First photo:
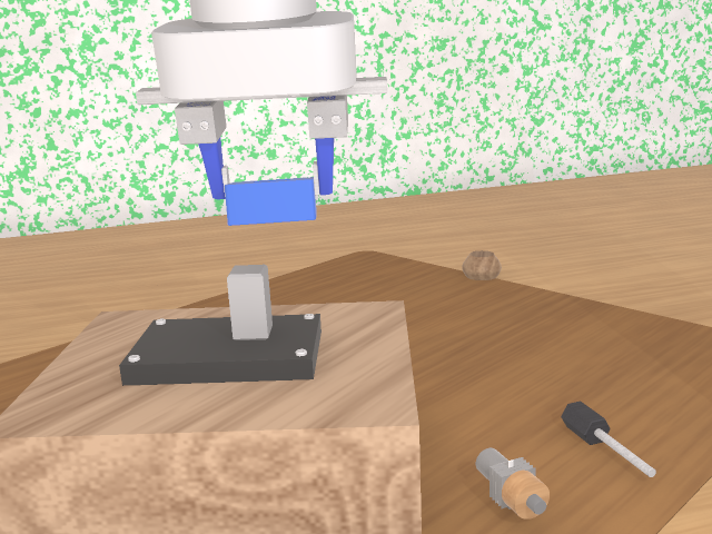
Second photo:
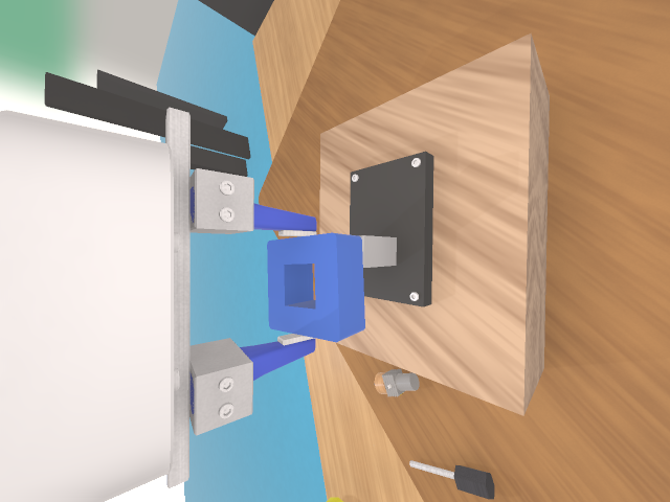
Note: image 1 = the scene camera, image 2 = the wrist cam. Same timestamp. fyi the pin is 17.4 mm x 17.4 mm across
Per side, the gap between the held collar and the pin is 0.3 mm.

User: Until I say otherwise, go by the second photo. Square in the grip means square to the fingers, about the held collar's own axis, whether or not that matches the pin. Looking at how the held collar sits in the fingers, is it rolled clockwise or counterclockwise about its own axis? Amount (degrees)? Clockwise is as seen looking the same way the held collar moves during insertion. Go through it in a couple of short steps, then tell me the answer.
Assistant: Across its leading end, its midline runs from (325, 239) to (328, 325)
Square in the fingers, that would run from (327, 239) to (326, 324)
So it's rolled about 4° counterclockwise
Final answer: Counterclockwise, 4°
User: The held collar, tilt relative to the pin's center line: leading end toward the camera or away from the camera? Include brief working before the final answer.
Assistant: If it were straight, the held collar would be seen about 48° from end-on
It's seen about 39° from end-on
Its back end leans 48 - 39 = 9° toward the camera, so its leading end points away from the camera
Final answer: Away
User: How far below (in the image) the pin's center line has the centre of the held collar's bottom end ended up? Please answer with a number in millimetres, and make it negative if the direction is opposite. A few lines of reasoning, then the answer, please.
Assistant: Leading end at (327, 282), pin at (350, 251)
Gap along the axis ≈ 23.1 mm
Pushed straight on, it lands at (358, 278)
Its miss has a component of 27.2 px down in the image
Scale that way ≈ 1.82 px/mm
Offset = 27.2 / 1.82 = 14.9 mm
Final answer: 14.9
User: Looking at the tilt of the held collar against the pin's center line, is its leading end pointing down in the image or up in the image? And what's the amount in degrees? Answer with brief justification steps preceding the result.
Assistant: Leading end at (327, 282)
10 mm back along its center line: (312, 283)
If it were straight, that would be at (310, 283)
The difference has a component of 0.1 px up in the image
At about 2.24 px/mm, that's 0.1 / 2.24 = 0.0 mm
Its back end leans asin(0.0 / 10) = 0° that way
Final answer: 0°
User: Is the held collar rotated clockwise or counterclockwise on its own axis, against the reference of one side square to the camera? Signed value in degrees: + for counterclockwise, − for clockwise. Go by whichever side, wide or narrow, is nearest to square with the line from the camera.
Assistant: -7
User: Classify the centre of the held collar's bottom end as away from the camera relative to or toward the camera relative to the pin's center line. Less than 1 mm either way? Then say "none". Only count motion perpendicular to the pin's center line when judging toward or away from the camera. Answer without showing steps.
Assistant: Toward
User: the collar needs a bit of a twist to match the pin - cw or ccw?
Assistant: cw
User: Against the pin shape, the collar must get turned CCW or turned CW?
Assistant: CW
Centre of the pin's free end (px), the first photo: (247, 269)
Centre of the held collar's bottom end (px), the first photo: (274, 219)
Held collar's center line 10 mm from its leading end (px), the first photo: (272, 198)
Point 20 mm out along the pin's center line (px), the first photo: (243, 229)
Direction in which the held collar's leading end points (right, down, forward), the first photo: [0.06, 0.99, 0.16]
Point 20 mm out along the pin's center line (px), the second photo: (323, 251)
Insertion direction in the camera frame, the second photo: [0.72, 0.00, 0.70]
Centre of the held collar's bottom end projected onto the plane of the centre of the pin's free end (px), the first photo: (278, 264)
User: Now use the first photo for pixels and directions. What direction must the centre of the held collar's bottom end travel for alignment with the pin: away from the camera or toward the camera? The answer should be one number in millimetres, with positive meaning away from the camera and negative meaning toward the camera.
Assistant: -3.7
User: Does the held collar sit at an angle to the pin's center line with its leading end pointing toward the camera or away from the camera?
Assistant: Toward
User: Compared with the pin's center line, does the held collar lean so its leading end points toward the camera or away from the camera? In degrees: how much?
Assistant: Toward, 8°
